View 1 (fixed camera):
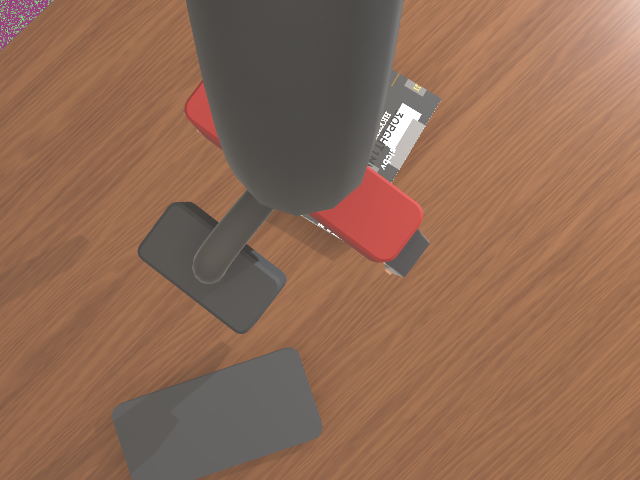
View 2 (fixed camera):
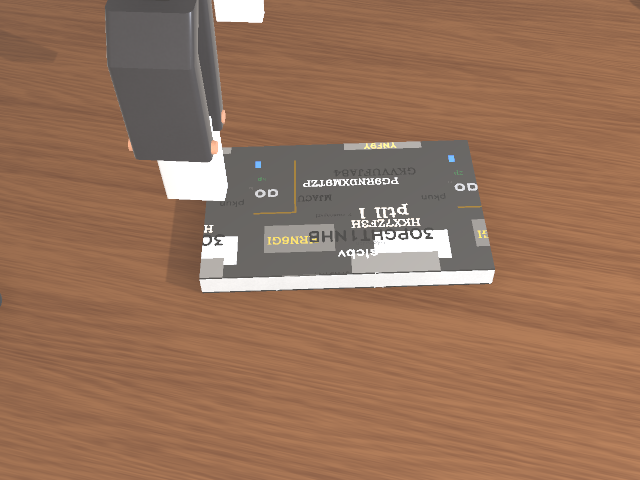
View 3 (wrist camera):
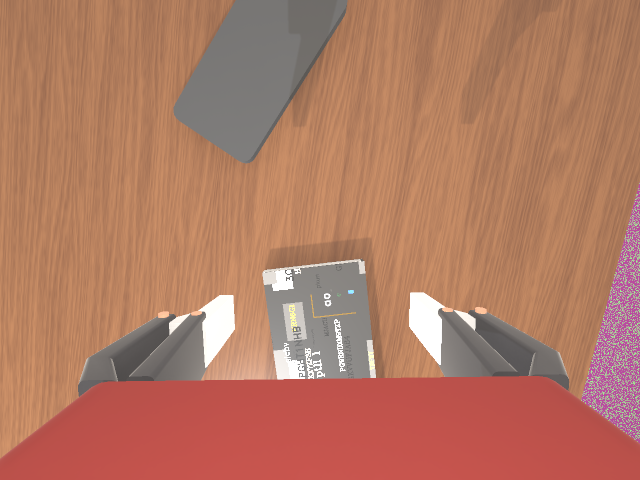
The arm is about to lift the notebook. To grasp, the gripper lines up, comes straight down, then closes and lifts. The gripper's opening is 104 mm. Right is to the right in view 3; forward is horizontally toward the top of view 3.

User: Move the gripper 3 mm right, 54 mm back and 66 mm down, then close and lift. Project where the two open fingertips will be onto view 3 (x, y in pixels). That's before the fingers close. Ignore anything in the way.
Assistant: (263, 345) and (386, 344)

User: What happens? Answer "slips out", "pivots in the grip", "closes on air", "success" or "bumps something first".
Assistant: success

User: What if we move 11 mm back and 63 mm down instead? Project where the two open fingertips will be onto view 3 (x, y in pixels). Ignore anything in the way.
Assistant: (258, 297) and (384, 295)

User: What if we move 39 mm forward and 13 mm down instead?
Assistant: (238, 243) and (405, 241)

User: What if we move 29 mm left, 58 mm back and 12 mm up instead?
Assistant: (181, 417) and (362, 415)

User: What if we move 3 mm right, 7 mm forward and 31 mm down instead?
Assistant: (251, 286) and (400, 284)
